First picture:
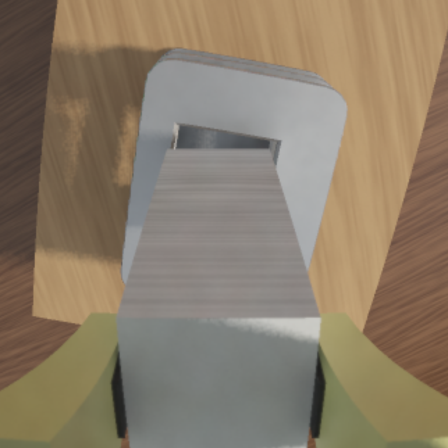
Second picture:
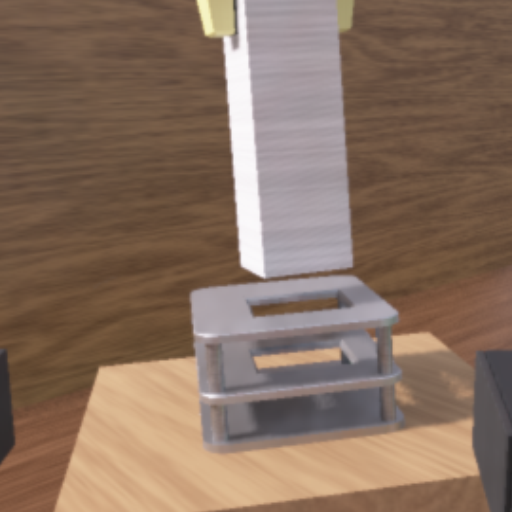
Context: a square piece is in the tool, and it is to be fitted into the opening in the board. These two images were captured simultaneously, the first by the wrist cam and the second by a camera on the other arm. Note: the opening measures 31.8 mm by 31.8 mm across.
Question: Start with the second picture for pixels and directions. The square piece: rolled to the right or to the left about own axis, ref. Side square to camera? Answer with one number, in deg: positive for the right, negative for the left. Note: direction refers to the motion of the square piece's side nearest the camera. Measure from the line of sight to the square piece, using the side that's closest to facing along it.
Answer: 16.6

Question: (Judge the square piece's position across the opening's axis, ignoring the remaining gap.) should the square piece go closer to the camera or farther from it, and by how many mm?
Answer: closer to the camera, 1.1 mm

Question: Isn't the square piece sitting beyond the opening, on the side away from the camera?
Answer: Yes

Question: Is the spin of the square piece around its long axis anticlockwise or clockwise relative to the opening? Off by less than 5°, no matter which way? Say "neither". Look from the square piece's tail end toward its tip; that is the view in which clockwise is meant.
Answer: anticlockwise
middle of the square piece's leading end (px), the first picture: [218, 197]
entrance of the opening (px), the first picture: [219, 181]
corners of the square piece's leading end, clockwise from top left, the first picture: [166, 149], [269, 149], [267, 243], [169, 243]
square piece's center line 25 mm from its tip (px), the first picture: [218, 229]
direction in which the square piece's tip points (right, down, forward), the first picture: [0.00, -0.40, 0.92]
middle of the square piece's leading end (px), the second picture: [295, 266]
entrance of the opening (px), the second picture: [298, 302]
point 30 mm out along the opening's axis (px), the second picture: [292, 214]
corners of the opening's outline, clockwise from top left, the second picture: [247, 298], [336, 289], [353, 306], [255, 316]
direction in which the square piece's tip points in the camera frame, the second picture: [0.06, 0.99, 0.12]
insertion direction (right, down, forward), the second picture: [0.06, 0.99, 0.12]
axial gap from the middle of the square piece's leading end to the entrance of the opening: 12.2 mm
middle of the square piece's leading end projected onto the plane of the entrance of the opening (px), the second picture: [298, 301]
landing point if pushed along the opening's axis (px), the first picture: [218, 184]
